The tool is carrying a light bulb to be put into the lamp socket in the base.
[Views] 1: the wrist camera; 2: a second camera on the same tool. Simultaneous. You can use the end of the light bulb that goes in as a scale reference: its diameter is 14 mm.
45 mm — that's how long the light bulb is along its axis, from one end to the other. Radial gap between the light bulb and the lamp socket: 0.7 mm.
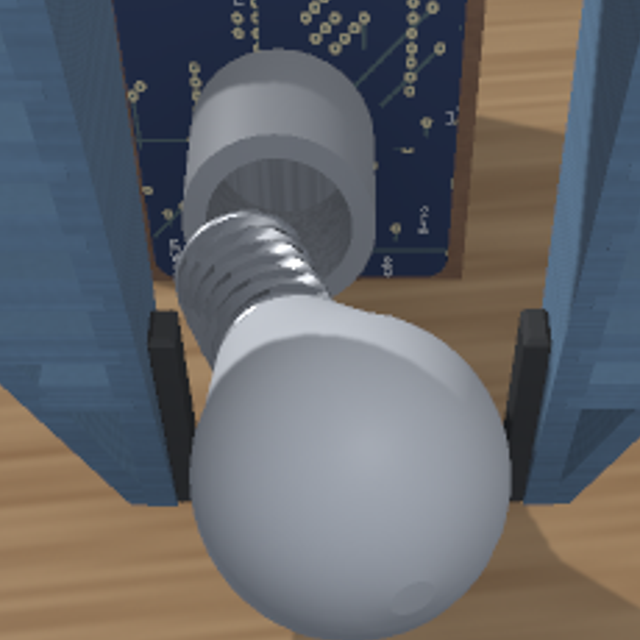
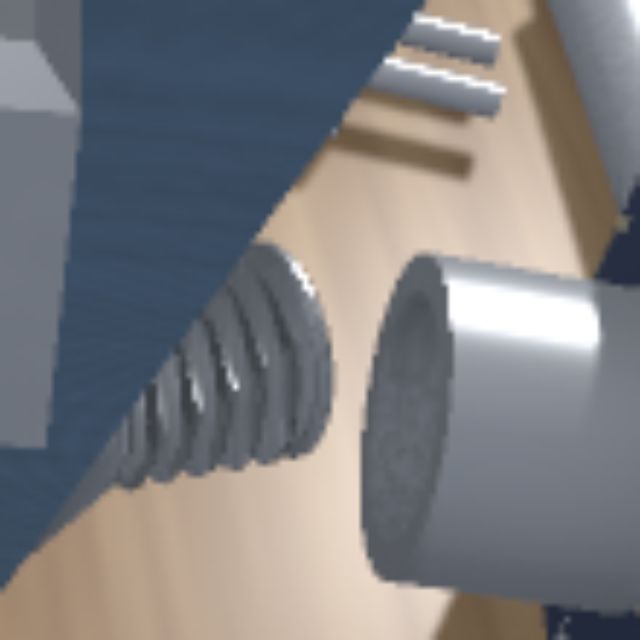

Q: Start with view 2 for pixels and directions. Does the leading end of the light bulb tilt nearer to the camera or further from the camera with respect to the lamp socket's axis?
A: further

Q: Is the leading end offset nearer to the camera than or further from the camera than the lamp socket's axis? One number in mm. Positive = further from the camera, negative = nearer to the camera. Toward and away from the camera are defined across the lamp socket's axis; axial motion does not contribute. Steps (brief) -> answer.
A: View 2: leading end at (284, 348), lamp socket at (402, 416)
View 1: leading end at (237, 269), lamp socket at (279, 227)
Let g be the gap along the axis, d the offset away from view 2's camera, and s the offset downward in view 2
s ≈ -3.1 mm
In view 2 it looks 7.6 mm out along the axis: 0.97 g + 0.25 d = 7.6
In view 1 it looks -4.1 mm across the axis (right is positive): -0.65 d + 0.76 s = -4.1
Solving: g = 7.1 mm, d = 2.7 mm
Answer: 2.7

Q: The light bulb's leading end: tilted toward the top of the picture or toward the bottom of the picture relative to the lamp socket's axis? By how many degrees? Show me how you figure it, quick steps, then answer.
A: Leading end at (284, 348)
10 mm back along its center line: (133, 373)
If it were straight, that would be at (122, 327)
The difference has a component of 43.7 px toward the bottom of the picture
At about 16.53 px/mm, that's 43.7 / 16.53 = 2.6 mm
Its tail end leans asin(2.6 / 10) = 15° that way, so its leading end points toward the top of the picture
Answer: up, 15°
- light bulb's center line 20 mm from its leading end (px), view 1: (307, 400)
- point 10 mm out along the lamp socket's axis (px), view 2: (241, 393)
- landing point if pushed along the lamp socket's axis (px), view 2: (398, 365)
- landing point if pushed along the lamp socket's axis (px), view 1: (240, 225)
